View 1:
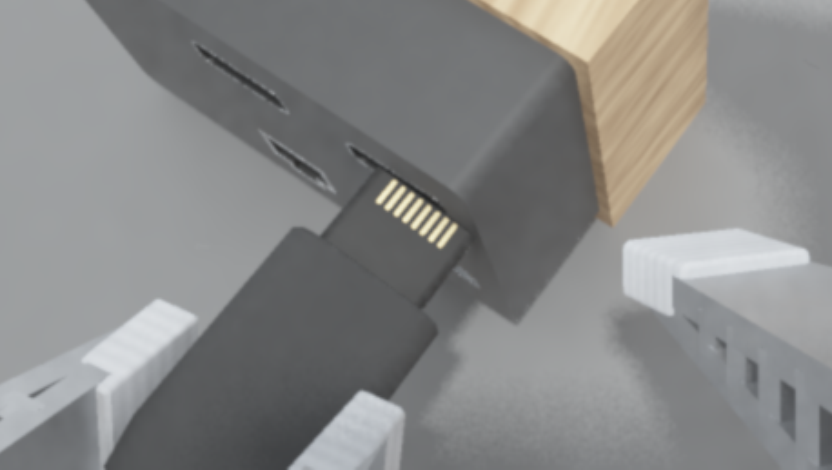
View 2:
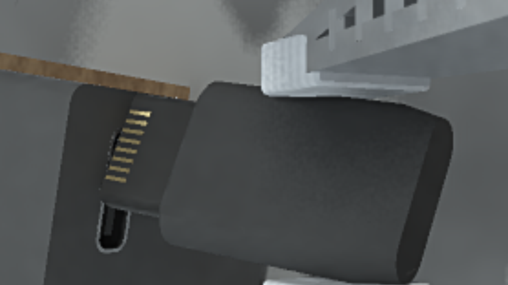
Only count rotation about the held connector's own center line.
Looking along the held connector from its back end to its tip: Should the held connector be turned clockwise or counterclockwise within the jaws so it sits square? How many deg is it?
counterclockwise, 20.8 deg

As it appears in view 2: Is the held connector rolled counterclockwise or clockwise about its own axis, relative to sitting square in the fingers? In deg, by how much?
clockwise, 20.8 deg

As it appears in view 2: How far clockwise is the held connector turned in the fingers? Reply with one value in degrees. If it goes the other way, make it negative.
20.8
